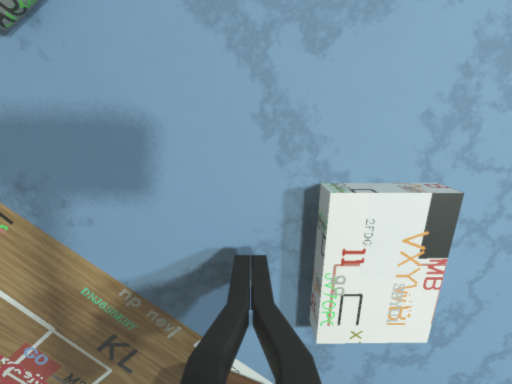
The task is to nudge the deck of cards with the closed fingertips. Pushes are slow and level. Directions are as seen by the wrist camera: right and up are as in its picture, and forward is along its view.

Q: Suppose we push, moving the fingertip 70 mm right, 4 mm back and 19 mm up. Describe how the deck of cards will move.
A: It slides, and turns clockwise by about 25° (seen from above).
